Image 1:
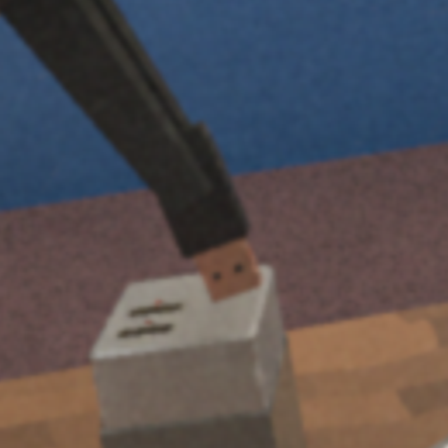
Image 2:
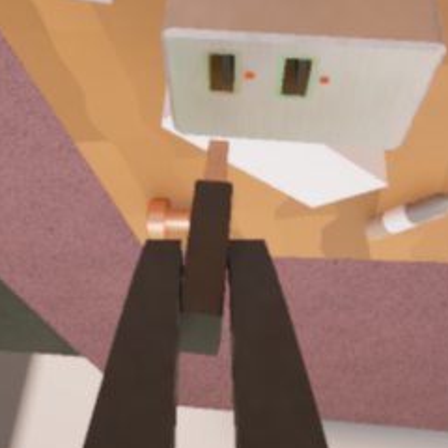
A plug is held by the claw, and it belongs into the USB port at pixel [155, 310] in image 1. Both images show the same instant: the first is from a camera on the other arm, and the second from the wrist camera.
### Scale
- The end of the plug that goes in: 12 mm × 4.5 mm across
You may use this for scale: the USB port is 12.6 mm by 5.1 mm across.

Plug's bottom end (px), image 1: [238, 292]
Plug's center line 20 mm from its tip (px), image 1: [204, 211]
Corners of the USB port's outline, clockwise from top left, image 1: [131, 310], [182, 303], [179, 310], [127, 317]
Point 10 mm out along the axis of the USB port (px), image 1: [147, 270]
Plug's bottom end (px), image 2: [218, 157]
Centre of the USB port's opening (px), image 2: [296, 77]
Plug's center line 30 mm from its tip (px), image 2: [204, 286]
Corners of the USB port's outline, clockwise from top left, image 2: [285, 57], [313, 58], [306, 96], [280, 95]
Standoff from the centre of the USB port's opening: 6.3 mm
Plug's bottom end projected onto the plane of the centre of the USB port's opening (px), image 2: [220, 132]
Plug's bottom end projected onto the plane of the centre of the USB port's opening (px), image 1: [243, 318]
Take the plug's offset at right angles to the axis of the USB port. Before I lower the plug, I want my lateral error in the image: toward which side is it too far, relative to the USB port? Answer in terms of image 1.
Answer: The right.
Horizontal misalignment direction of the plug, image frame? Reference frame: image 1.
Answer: right
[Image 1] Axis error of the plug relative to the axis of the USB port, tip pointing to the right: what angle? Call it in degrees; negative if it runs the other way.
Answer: 13
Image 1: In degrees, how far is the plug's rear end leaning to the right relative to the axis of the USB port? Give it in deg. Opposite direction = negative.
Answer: -13
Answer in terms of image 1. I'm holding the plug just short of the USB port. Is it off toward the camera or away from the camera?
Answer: It's off toward the camera.
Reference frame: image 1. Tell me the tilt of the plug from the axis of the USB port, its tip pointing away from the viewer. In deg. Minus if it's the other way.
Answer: -2
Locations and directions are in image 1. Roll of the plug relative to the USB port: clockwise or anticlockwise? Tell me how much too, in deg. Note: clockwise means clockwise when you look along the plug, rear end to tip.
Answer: Clockwise, 1°
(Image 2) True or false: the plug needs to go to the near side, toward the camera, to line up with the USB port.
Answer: True
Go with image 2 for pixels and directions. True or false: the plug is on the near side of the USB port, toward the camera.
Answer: False
